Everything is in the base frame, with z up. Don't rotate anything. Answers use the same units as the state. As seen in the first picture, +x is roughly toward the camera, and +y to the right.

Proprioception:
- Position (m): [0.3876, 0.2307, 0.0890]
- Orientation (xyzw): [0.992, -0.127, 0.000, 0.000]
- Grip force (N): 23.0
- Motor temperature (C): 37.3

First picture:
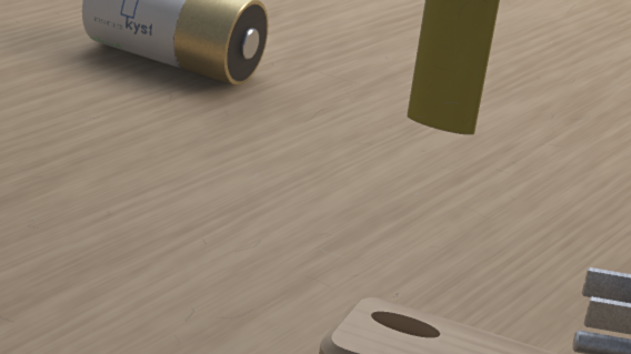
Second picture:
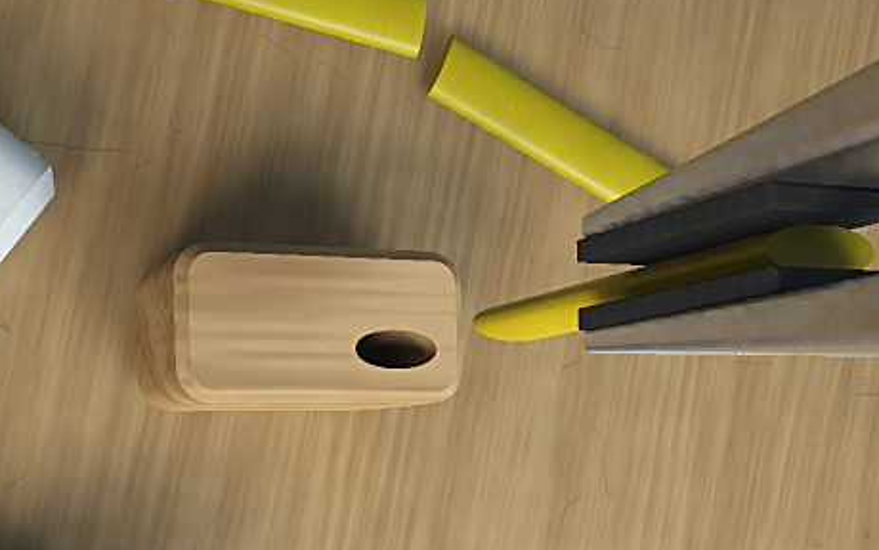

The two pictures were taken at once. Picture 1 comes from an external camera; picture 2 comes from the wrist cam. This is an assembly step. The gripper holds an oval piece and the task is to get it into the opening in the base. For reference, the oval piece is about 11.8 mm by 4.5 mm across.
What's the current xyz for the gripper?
[0.3876, 0.2307, 0.0890]

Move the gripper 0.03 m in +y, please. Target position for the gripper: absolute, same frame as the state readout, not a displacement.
[0.3876, 0.2607, 0.0890]

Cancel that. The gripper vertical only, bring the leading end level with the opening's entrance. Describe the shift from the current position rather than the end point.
[0.0000, 0.0000, -0.0389]
